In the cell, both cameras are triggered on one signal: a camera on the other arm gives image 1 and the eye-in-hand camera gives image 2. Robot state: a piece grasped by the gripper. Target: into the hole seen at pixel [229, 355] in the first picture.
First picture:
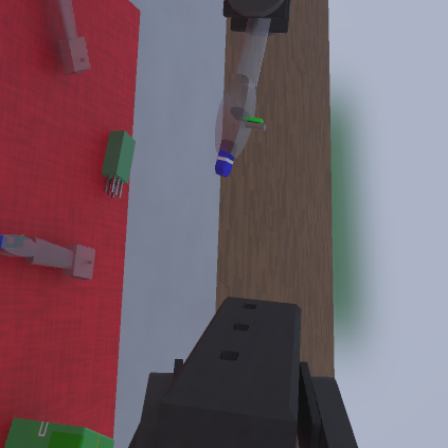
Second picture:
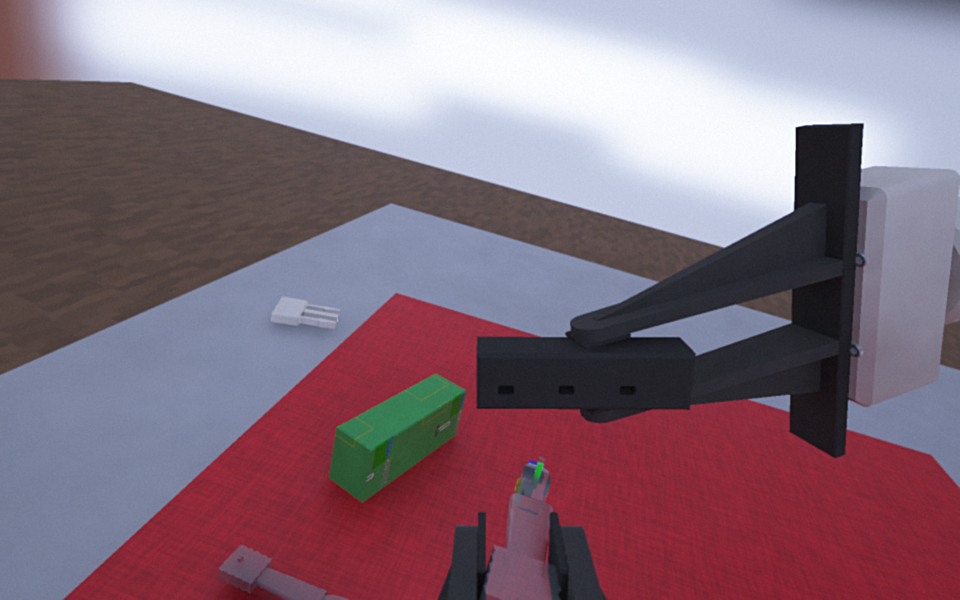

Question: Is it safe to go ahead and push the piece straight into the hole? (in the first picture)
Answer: No. Swing the piece's back end 10° left and 7° to the near side, pivoting on its leading end. Turn it 15° counterclockwise, as seen from its back end. Shift the piece 4 mm right and 31 mm to the near side. Then push it straight in.

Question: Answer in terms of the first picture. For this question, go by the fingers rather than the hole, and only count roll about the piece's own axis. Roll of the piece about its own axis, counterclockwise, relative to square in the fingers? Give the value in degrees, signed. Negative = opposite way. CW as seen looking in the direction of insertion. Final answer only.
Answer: -16

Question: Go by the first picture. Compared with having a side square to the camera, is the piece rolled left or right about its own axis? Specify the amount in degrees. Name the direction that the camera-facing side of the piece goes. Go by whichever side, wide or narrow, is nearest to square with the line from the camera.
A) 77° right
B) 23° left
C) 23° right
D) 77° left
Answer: B
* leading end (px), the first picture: (221, 175)
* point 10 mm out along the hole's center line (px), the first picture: (233, 295)
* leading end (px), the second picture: (535, 464)
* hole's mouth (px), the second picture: (627, 390)
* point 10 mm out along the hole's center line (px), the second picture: (635, 405)
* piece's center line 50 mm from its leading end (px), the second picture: (522, 579)
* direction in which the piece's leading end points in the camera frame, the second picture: [0.15, -0.12, 0.98]
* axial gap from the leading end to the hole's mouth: 30 mm
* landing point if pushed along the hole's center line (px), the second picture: (528, 412)
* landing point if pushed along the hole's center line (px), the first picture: (212, 309)
